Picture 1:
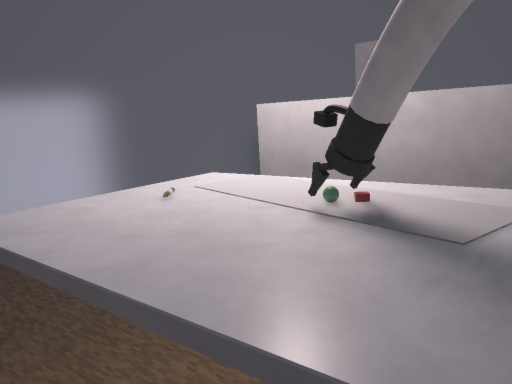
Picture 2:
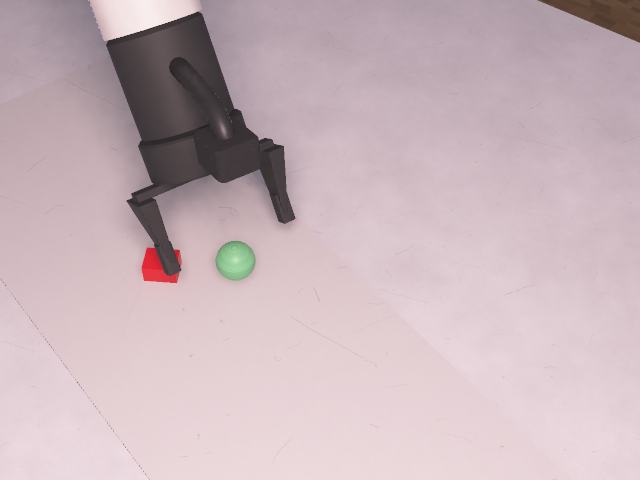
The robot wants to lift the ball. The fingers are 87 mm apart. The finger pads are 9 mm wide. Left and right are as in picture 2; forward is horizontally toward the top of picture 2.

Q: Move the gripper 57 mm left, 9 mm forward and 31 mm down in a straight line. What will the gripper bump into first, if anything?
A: The block
